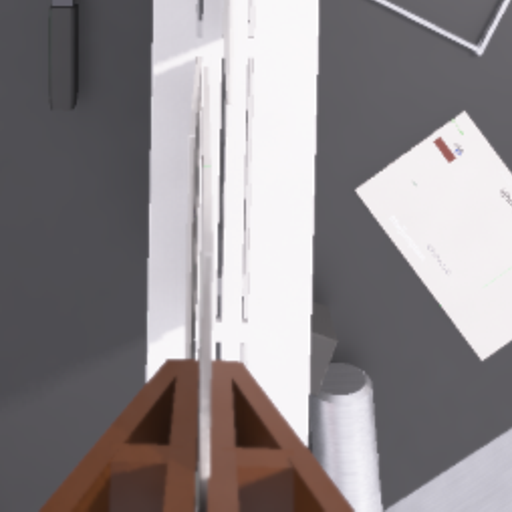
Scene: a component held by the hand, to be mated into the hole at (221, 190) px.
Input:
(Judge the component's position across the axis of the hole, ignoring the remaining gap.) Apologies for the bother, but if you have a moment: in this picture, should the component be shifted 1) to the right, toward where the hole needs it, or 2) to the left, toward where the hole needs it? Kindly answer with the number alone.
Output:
1
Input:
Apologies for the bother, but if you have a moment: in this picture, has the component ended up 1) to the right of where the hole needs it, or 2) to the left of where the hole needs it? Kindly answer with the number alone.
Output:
2
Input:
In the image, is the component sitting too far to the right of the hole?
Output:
No
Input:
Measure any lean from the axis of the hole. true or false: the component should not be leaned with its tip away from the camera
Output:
true
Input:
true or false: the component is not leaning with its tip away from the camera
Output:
false
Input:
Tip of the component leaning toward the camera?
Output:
No
